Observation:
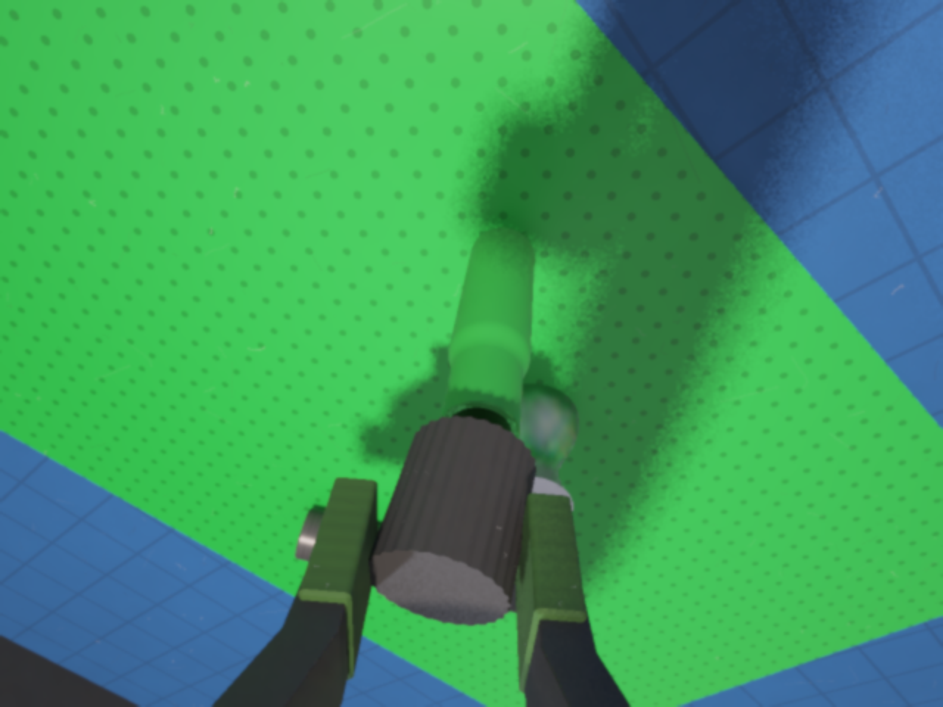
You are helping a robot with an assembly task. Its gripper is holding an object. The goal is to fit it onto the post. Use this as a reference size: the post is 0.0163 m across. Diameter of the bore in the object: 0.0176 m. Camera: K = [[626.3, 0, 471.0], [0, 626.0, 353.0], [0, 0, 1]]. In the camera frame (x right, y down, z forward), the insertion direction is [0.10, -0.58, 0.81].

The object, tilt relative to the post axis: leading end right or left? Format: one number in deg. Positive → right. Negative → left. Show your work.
Leading end at (473, 458)
20 mm back along its center line: (445, 558)
If it were straight, that would be at (460, 550)
The difference has a component of 14.5 px left
At about 6.34 px/mm, that's 14.5 / 6.34 = 2.3 mm
Its rear end leans asin(2.3 / 20) = 7° that way, so its leading end points right
So: 7
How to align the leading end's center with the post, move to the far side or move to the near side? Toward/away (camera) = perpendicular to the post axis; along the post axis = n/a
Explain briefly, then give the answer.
Leading end at (473, 458), post at (478, 432)
Gap along the axis ≈ 11.2 mm
Pushed straight on, it lands at (479, 417)
Its miss has a component of 14.9 px to the near side
Scale that way ≈ 3.76 px/mm
Offset = 14.9 / 3.76 = 4.0 mm
So: far side
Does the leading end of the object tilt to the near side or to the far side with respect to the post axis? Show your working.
If it were straight, the object would be seen about 45° from end-on
It's seen about 55° from end-on
Its rear end leans 55 - 45 = 10° to the far side, so its leading end points to the near side
So: near side
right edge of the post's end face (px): (519, 438)
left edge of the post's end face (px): (438, 427)
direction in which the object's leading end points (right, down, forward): [0.23, -0.68, 0.70]
